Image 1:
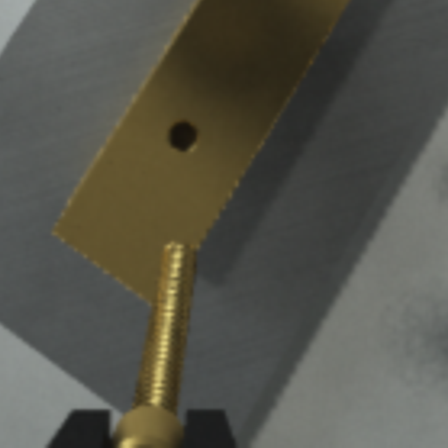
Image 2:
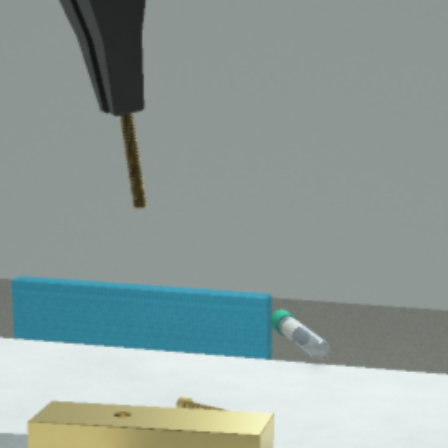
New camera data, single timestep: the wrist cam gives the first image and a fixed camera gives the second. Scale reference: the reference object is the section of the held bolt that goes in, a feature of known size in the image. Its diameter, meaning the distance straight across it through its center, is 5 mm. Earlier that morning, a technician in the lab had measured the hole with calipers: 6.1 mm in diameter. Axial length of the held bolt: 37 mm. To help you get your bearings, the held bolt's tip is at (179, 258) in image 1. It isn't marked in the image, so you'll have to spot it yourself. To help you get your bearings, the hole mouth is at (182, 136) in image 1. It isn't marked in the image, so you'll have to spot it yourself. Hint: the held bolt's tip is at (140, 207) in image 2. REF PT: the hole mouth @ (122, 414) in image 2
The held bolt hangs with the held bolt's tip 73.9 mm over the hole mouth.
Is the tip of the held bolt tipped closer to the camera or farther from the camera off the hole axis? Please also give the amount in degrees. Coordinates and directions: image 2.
farther, 2°
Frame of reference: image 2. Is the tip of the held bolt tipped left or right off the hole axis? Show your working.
Tip at (140, 207)
30 mm back along its center line: (126, 118)
If it were straight, that would be at (138, 117)
The difference has a component of 12.1 px left
At about 3.0 px/mm, that's 12.1 / 3.0 = 4.0 mm
Its rear end leans asin(4.0 / 30) = 8° that way, so its tip points right
So: right
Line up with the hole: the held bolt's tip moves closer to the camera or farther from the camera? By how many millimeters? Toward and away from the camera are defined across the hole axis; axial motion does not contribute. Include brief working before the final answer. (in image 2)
Image 2: tip at (140, 207), hole at (122, 414)
Image 1: tip at (179, 258), hole at (182, 136)
Let g be the gap along the axis, d the offset away from image 2's camera, and s the offset to the right in image 2
s ≈ 7.6 mm
In image 2 it looks 70.0 mm out along the axis: 0.96 g + 0.28 d = 70.0
In image 1 it looks 4.1 mm across the axis (right is positive): -1.0 d + 0.03 s = 4.1
Solving: g = 74.0 mm, d = -3.9 mm
So: farther, 3.9 mm
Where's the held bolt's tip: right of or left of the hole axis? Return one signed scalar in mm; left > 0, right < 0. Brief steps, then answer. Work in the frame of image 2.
Tip at (140, 207), hole at (122, 414)
Gap along the axis ≈ 73.9 mm
Pushed straight in, it lands at (144, 417)
Its miss has a component of 21.5 px right
Scale that way ≈ 2.82 px/mm
Offset = 21.5 / 2.82 = 7.6 mm
So: -7.6
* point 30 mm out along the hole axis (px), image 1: (167, 188)
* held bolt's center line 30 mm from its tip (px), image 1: (152, 427)
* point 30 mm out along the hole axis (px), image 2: (120, 331)
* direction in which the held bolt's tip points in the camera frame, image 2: [0.12, 0.92, 0.36]
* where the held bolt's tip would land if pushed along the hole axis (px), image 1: (211, 106)
